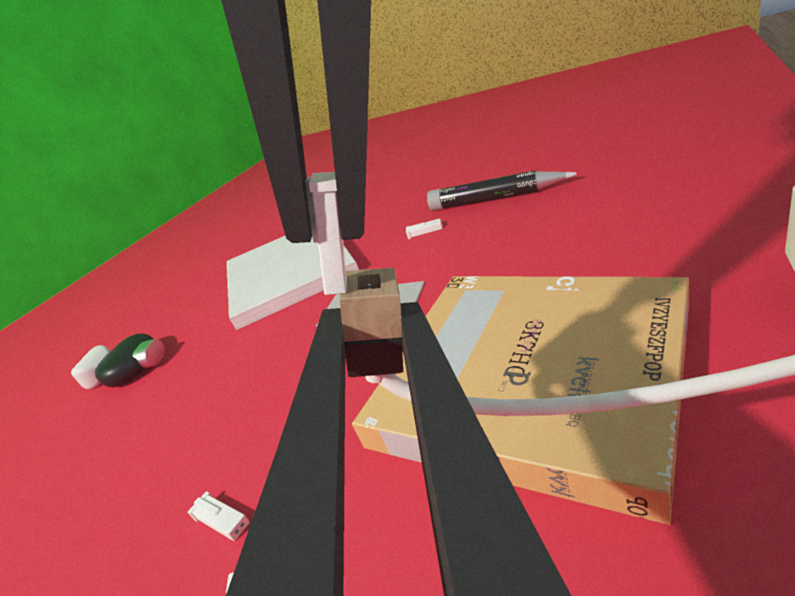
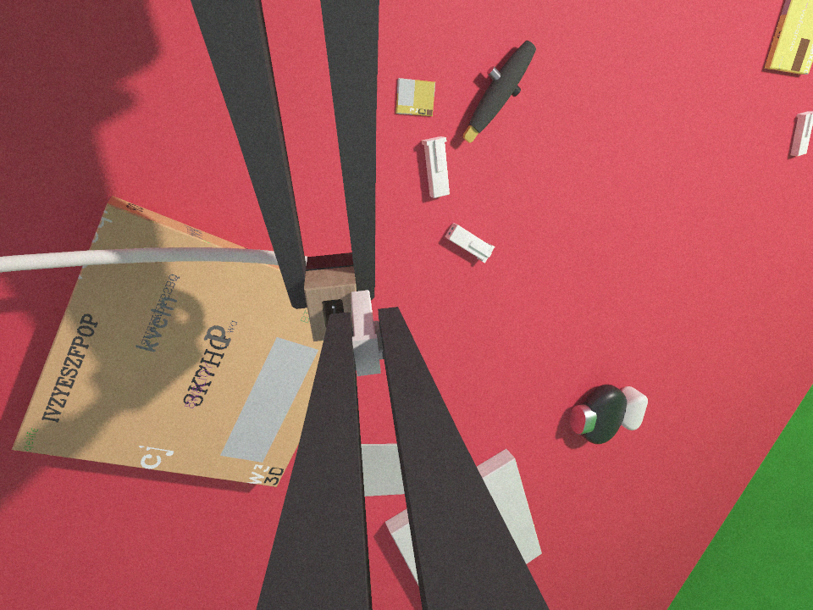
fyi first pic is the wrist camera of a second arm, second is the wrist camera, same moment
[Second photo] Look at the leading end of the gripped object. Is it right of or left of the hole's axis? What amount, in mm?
8.3 mm right
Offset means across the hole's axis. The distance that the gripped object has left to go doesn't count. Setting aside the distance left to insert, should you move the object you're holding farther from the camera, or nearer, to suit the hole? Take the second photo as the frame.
Farther
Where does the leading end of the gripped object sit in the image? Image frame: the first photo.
(336, 286)
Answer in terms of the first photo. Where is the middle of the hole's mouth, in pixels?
(368, 281)
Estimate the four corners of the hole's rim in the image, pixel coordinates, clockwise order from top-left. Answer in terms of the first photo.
(357, 275), (379, 273), (381, 288), (357, 290)
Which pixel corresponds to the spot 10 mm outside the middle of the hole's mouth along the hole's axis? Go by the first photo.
(366, 245)
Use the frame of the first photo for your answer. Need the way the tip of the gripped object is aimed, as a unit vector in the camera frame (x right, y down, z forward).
[0.04, 0.89, 0.45]
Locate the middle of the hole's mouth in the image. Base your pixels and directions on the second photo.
(333, 314)
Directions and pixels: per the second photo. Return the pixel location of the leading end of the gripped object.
(361, 304)
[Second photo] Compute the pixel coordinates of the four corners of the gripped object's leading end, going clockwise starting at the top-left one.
(350, 291), (369, 289), (372, 316), (353, 318)
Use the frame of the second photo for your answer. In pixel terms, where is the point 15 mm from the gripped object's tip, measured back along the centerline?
(364, 330)
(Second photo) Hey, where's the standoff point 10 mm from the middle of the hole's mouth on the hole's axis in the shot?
(333, 332)
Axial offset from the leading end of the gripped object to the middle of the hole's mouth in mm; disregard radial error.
0.2 mm
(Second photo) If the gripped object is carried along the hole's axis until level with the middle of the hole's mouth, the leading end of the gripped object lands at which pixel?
(361, 303)
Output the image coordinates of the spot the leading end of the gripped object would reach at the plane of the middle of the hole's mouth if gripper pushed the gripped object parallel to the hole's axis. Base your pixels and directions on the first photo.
(336, 287)
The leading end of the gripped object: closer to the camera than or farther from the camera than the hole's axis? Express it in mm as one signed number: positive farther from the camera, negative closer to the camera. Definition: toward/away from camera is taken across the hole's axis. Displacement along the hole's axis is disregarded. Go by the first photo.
-2.1
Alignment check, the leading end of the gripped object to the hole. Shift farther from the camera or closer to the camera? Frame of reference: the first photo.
Farther
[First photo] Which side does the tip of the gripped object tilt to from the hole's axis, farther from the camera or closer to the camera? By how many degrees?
1.3° farther
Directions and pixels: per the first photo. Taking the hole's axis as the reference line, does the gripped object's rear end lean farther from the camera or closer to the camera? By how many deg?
1.3° closer
